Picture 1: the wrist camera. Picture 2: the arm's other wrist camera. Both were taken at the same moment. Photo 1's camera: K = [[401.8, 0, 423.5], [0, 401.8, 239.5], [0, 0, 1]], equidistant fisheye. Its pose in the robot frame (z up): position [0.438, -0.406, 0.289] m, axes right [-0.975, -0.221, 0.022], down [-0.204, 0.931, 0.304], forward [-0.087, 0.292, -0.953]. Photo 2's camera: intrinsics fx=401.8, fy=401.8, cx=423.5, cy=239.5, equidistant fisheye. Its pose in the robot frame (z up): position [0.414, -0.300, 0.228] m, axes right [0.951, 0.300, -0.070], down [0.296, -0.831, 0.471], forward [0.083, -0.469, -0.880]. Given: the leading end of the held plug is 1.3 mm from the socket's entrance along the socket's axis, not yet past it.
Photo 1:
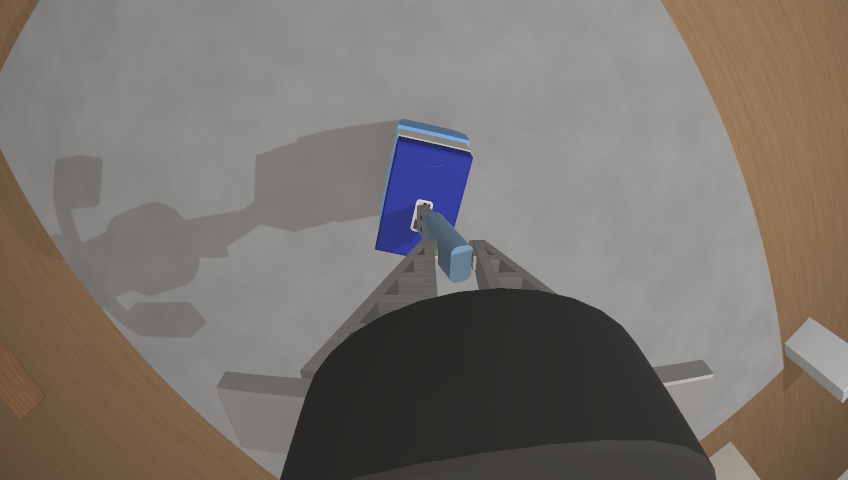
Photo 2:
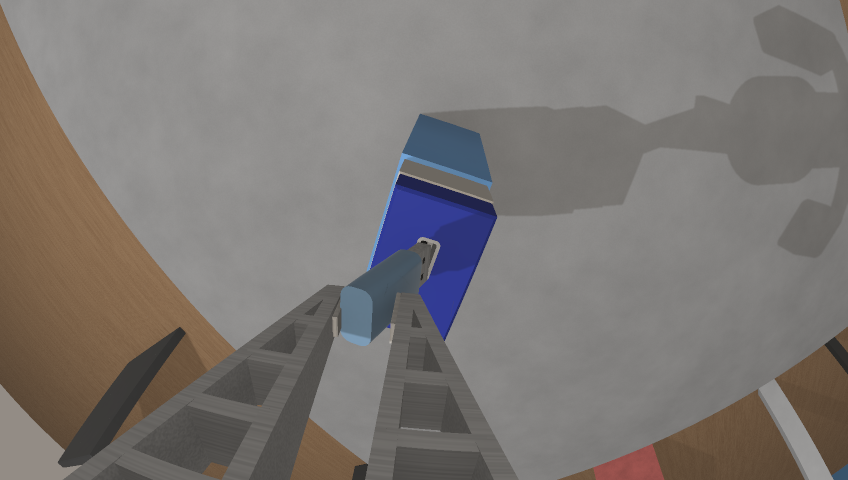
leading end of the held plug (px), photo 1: (421, 217)
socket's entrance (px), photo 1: (421, 216)
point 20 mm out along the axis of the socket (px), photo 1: (421, 233)
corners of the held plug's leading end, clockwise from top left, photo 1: (416, 205), (426, 203), (426, 229), (416, 230)
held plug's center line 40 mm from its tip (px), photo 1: (459, 262)
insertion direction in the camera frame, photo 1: [0.00, -0.39, 0.92]
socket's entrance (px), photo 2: (423, 259)
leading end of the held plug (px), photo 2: (422, 261)
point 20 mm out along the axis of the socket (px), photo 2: (420, 291)
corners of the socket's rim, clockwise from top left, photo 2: (421, 239), (437, 244), (424, 278), (409, 274)
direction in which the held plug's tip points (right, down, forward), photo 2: [0.37, -0.26, 0.89]
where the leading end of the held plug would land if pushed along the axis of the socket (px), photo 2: (423, 259)
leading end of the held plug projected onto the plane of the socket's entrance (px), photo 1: (421, 216)
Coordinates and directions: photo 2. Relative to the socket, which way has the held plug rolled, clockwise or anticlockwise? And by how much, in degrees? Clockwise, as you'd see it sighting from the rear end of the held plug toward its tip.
anticlockwise, 12.8°
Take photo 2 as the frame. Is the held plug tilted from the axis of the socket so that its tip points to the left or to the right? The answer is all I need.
right
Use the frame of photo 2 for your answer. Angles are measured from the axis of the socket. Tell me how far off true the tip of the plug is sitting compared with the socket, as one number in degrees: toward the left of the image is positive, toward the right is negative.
-19.6°
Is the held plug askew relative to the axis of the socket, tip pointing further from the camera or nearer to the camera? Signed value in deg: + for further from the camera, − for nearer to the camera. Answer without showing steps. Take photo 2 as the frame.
4.8
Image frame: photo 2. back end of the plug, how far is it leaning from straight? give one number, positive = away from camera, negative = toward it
-4.8°
